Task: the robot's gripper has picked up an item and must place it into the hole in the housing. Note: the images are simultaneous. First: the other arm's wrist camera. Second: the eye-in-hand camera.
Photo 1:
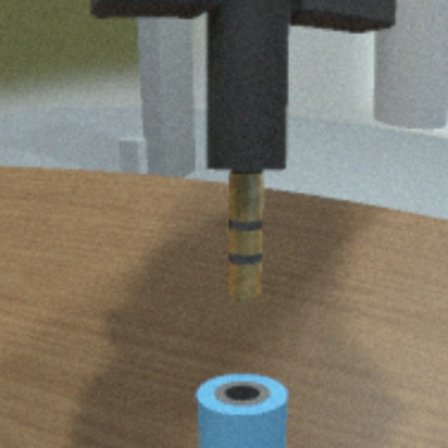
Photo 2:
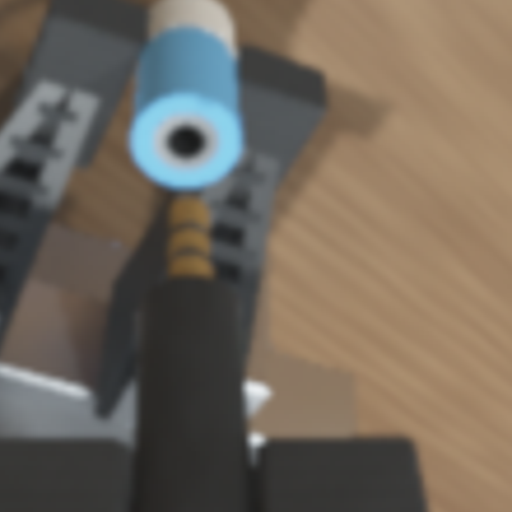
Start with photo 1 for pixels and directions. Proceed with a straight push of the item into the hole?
Yes. It's lined up and straight, so slide it straight in.
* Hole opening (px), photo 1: (242, 393)
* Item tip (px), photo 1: (244, 298)
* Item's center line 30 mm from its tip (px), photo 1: (247, 14)
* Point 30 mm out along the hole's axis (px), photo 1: (242, 122)
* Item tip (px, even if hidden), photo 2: (189, 209)
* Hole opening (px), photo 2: (186, 141)
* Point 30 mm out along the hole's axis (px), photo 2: (185, 352)
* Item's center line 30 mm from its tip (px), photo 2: (192, 468)
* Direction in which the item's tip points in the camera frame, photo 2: [-0.03, -0.60, 0.80]
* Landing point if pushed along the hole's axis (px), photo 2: (189, 141)
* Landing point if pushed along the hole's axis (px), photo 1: (244, 392)
